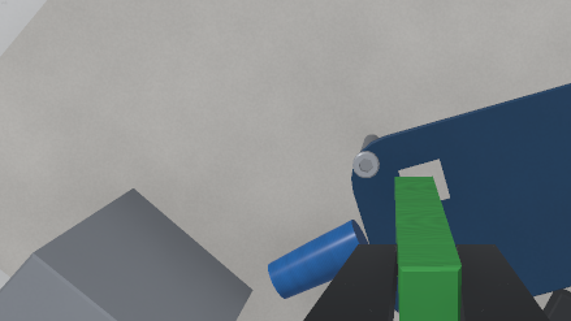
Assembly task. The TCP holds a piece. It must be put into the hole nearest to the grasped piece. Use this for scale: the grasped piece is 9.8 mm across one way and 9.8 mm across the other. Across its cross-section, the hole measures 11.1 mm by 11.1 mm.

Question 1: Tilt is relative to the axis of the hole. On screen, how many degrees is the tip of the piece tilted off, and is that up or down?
2°, down
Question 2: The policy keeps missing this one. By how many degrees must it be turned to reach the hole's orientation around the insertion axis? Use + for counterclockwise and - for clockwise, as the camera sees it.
16°
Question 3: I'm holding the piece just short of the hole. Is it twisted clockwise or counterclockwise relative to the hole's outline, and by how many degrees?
Clockwise, 16 degrees.
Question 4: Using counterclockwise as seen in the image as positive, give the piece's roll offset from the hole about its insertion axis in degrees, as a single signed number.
-16
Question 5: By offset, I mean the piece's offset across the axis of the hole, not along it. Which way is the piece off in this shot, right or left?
It's off to the left.
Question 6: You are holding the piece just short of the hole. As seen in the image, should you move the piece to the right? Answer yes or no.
Yes
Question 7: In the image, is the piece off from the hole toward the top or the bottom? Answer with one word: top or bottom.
bottom
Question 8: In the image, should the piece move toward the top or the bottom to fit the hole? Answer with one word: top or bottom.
top
